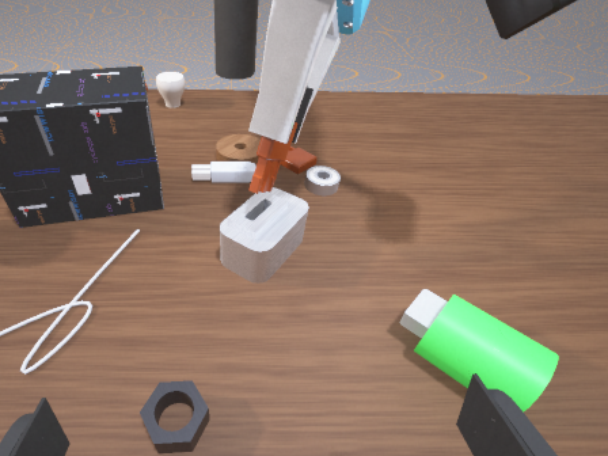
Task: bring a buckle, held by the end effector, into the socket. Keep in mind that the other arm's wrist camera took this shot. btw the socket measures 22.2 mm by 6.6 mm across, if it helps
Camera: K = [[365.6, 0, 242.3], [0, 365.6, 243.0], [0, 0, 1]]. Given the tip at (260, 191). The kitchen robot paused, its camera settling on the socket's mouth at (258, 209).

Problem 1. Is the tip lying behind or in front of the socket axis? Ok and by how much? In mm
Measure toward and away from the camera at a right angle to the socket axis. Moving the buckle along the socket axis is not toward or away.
In front, 2 mm
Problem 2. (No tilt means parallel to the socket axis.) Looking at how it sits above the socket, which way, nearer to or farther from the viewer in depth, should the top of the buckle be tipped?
Toward the viewer
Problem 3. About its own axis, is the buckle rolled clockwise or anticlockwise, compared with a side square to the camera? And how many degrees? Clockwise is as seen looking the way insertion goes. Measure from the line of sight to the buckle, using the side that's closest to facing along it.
Clockwise, 24°
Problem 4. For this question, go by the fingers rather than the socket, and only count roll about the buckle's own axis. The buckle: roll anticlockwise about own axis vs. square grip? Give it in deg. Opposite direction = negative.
-14
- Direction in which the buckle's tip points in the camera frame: [-0.29, 0.89, 0.34]
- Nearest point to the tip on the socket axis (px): (260, 189)
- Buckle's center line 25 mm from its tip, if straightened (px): (262, 152)
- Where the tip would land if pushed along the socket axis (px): (258, 211)
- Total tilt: 29°
